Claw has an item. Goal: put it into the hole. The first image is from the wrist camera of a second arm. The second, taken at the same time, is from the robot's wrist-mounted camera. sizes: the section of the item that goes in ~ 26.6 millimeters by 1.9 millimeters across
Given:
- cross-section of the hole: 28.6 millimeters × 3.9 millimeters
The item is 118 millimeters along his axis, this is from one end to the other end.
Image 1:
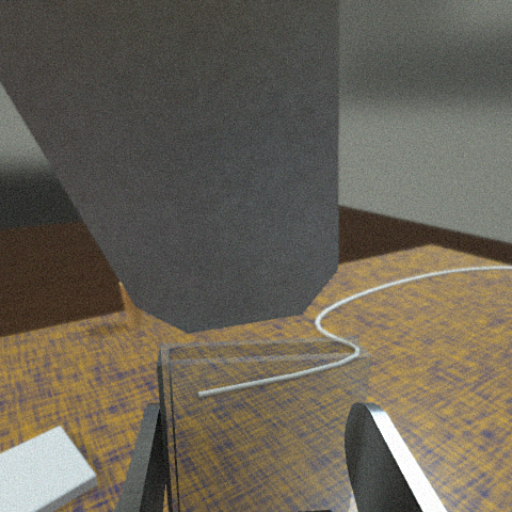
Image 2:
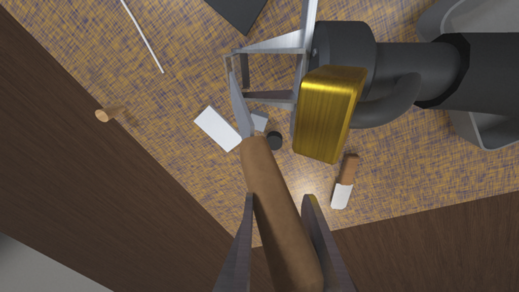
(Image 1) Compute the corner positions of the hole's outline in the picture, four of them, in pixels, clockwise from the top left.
(169, 347), (348, 340), (358, 352), (167, 360)
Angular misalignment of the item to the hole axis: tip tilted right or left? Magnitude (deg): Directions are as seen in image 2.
Left, 26°
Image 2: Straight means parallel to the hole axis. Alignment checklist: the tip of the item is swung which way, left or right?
left
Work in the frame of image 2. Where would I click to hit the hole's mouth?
(230, 79)
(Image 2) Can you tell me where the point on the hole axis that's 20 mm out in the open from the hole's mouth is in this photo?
(220, 86)
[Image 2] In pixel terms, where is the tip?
(230, 85)
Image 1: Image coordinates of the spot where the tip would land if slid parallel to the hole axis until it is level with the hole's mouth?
(242, 354)
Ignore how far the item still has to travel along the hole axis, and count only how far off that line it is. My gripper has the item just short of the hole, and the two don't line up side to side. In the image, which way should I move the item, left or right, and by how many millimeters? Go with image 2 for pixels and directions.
Left, 1.3 mm
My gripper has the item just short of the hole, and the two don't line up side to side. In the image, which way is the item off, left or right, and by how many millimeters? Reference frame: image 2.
Right, 1.3 mm
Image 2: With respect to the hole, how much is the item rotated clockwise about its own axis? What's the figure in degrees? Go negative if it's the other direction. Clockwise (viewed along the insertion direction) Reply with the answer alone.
+6
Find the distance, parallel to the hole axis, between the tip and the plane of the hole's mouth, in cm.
0.53 cm
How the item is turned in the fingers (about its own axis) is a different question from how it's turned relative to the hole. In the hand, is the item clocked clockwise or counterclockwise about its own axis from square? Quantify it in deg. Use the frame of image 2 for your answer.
Clockwise, 2°
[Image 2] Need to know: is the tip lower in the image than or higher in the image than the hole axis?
Lower
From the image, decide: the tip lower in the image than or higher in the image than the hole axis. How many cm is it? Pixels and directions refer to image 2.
Lower, 0.31 cm
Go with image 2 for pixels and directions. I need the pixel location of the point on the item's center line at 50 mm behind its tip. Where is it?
(246, 131)
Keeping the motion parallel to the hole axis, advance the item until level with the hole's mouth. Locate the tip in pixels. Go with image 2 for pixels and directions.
(233, 83)
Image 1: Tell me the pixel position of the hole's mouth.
(262, 349)
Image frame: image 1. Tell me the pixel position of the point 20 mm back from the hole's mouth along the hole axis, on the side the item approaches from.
(266, 217)
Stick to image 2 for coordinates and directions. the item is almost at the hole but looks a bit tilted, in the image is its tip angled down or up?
its tip is angled up.
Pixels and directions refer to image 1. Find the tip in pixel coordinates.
(243, 321)
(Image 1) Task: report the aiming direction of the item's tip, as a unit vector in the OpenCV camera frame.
[0.24, 0.65, 0.73]
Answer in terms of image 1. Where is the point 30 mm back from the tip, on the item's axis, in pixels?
(180, 109)
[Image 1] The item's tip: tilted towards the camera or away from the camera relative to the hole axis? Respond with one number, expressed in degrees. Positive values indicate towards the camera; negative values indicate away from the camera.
-28
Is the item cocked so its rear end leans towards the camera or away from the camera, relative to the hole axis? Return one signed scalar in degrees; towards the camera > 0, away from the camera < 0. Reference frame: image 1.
+28
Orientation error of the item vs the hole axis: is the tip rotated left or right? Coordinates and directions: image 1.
Right
